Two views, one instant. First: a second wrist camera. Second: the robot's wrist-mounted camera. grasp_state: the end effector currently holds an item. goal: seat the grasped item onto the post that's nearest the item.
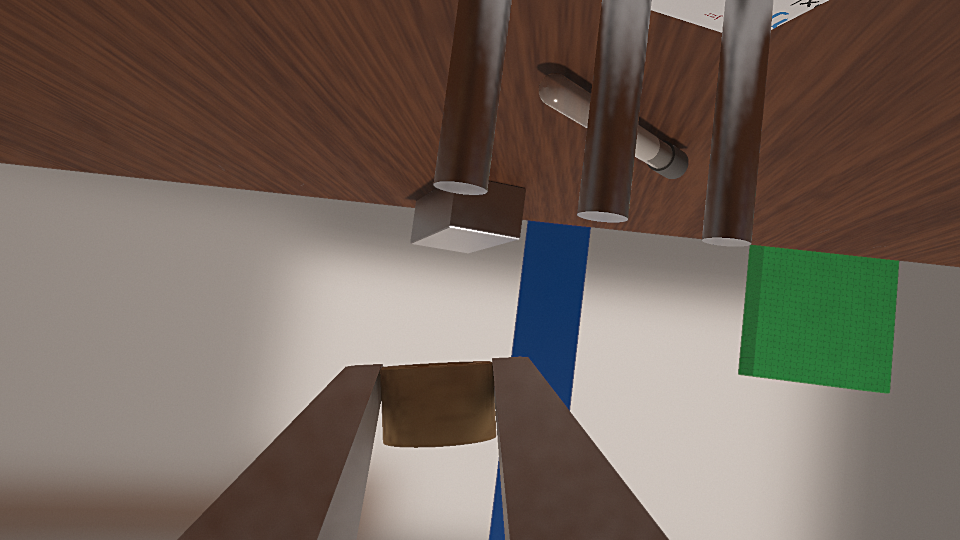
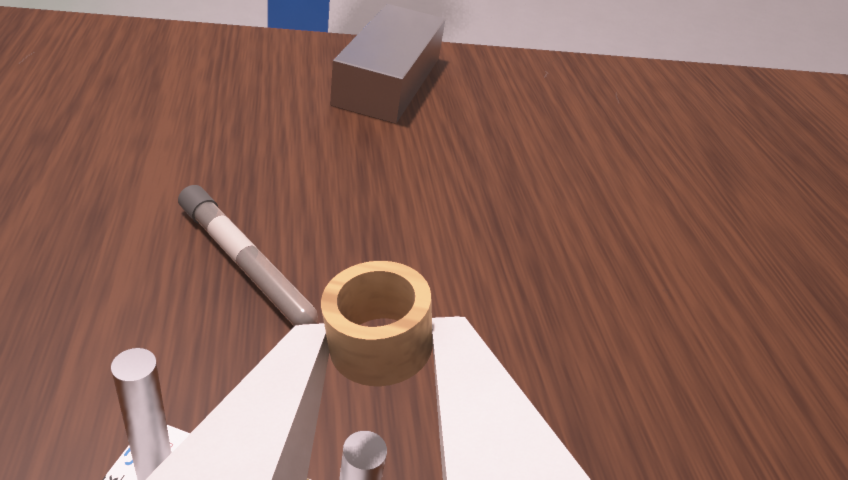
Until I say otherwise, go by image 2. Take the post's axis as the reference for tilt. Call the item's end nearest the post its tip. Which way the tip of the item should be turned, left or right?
It should be turned to the left.
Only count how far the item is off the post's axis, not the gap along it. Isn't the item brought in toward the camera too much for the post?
No
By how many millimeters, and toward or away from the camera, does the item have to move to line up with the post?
3.2 mm toward the camera.
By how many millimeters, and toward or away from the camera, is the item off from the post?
3.2 mm away from the camera.
